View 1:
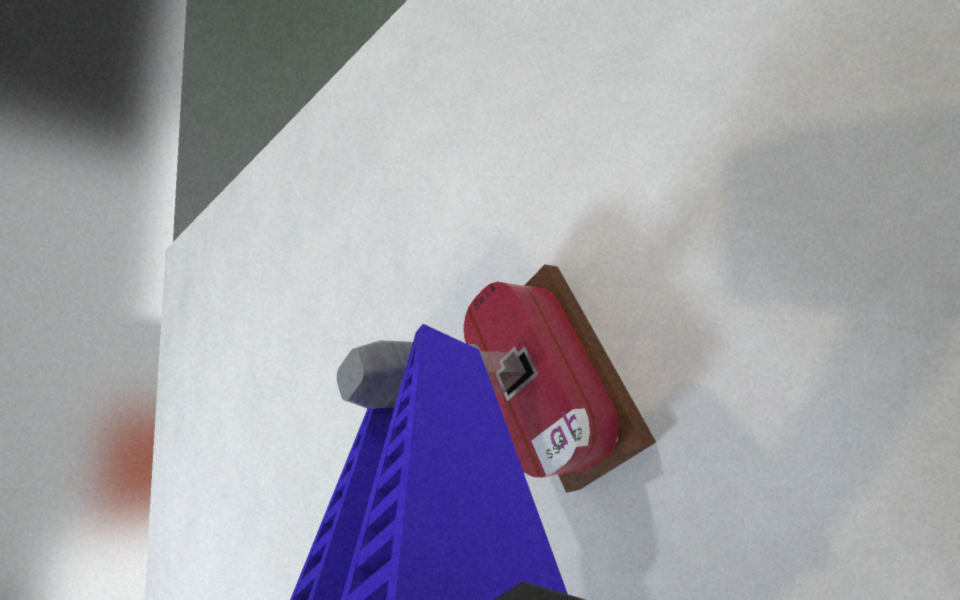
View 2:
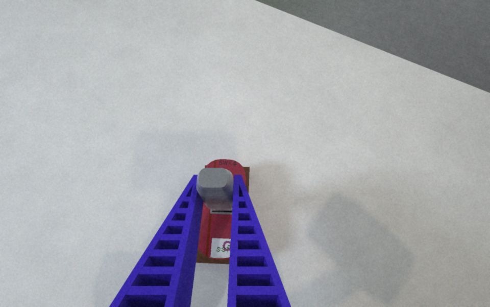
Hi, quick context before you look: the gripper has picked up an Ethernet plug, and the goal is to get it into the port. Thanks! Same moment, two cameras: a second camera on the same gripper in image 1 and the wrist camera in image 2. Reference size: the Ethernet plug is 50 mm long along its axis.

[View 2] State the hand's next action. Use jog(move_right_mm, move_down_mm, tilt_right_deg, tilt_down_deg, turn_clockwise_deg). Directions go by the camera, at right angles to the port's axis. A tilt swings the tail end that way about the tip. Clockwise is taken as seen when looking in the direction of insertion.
jog(0.0, 0.0, 0, 0, 2)
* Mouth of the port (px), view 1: (516, 373)
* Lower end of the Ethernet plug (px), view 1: (509, 373)
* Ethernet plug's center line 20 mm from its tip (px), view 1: (454, 374)
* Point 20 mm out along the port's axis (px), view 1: (462, 374)
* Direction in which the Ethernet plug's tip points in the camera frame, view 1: [0.75, 0.09, 0.65]
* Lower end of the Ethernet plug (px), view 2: (222, 205)
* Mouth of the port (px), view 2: (223, 206)
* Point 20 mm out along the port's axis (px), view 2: (220, 197)
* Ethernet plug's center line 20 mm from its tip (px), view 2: (219, 196)
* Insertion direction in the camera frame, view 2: [0.00, 0.40, 0.92]
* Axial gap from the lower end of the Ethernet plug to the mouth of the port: 2.6 mm
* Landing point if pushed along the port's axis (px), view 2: (223, 206)
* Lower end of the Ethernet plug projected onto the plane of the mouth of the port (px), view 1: (516, 373)
